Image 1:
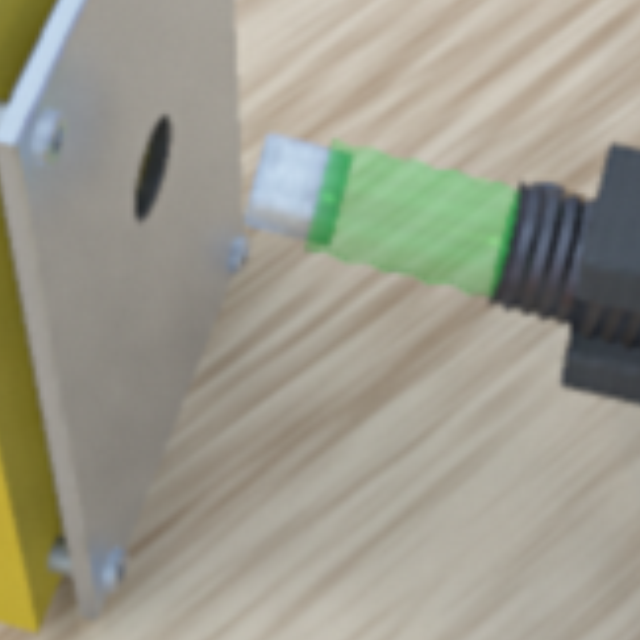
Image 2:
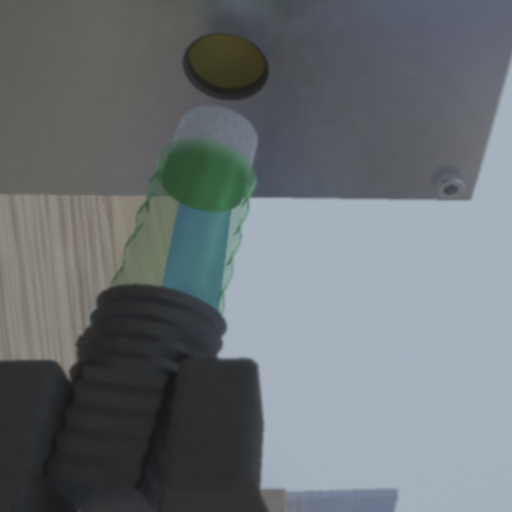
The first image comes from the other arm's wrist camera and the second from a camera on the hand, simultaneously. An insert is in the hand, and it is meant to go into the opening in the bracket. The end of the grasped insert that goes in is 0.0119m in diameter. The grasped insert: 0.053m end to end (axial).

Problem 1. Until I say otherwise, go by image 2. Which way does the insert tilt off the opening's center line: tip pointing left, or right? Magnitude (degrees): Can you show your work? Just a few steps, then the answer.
Tip at [219, 131]
50 mm back along its center line: [114, 470]
If it were straight, that would be at [173, 461]
The difference has a component of 58.4 px left
At about 9.81 px/mm, that's 58.4 / 9.81 = 6.0 mm
Its rear end leans asin(6.0 / 50) = 7° that way, so its tip points right
Answer: Right, 7 degrees

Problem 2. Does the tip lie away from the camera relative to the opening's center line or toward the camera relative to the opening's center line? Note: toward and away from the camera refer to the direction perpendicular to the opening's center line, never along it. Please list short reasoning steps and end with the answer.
Image 2: tip at [219, 131], opening at [226, 68]
Image 1: tip at [256, 178], opening at [153, 168]
Let g be the gap along the axis, d the offset away from image 2's camera, and s the offset to the right in image 2
s ≈ 0.4 mm
In image 2 it looks 9.6 mm out along the axis: 0.63 g + 0.78 d = 9.6
In image 1 it looks 12.5 mm out along the axis: 0.97 g + 0.17 d - 0.17 s = 12.5
Solving: g = 12.6 mm, d = 2.1 mm
Answer: Away

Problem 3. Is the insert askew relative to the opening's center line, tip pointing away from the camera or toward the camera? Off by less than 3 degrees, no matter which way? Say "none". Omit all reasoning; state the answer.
Toward

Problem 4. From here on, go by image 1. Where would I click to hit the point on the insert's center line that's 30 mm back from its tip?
[493, 240]

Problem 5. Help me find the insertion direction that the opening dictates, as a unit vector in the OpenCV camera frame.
[-0.96, -0.24, 0.15]

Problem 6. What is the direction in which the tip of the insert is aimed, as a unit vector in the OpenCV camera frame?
[-0.97, -0.25, 0.00]

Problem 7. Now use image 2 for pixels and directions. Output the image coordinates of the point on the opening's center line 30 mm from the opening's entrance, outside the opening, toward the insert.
[205, 209]

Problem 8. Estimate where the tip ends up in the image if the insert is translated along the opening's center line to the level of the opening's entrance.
[227, 79]

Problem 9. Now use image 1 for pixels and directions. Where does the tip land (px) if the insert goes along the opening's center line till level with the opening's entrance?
[159, 154]

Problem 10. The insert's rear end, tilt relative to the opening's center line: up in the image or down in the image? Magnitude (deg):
Down, 1 degree

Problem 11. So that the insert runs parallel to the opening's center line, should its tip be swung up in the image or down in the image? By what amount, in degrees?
Down, 1 degree
